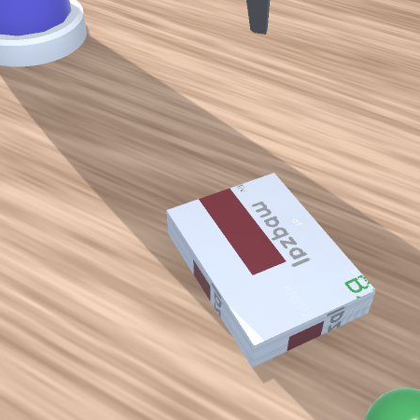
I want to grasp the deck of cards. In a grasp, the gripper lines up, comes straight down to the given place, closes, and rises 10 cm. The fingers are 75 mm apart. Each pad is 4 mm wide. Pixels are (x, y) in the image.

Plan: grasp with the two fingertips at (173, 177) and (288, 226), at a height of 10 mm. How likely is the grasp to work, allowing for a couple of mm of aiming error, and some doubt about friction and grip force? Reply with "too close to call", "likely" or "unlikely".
unlikely
